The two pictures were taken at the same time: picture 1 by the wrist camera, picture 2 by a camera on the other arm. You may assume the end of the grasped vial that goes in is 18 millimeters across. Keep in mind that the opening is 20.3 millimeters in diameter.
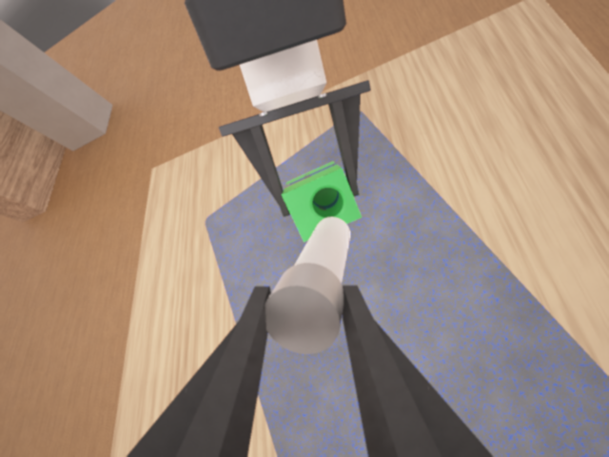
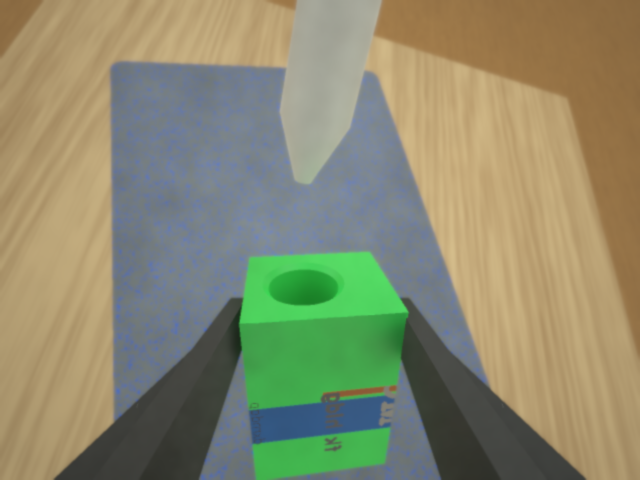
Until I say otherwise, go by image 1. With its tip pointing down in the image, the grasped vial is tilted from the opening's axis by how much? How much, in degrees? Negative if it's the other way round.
-1

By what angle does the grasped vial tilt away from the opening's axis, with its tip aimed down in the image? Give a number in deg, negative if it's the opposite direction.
-1

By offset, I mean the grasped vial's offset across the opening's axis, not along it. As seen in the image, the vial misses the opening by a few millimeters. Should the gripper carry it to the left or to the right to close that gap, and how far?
To the left, 2 mm

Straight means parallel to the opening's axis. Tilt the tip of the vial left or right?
Left

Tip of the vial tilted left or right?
Right

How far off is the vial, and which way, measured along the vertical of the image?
6 mm toward the bottom

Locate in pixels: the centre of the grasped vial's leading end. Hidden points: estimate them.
[335, 225]

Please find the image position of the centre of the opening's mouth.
[328, 203]

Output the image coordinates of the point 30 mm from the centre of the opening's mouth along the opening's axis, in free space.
[332, 214]

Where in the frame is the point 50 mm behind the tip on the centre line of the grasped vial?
[322, 261]

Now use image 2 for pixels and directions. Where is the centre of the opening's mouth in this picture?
[303, 281]

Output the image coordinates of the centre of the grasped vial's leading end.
[302, 181]

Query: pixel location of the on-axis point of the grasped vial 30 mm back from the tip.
[327, 57]

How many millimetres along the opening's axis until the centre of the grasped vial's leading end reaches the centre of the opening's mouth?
28 mm

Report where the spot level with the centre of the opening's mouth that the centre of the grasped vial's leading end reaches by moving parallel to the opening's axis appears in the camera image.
[303, 269]

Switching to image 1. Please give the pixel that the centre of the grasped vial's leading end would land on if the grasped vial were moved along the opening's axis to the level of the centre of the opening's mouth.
[331, 213]

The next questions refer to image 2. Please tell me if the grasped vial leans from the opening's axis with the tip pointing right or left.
left

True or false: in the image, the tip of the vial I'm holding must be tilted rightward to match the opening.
True

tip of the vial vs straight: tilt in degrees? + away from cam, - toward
+3°

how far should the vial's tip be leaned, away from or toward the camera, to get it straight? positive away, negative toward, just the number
-3°
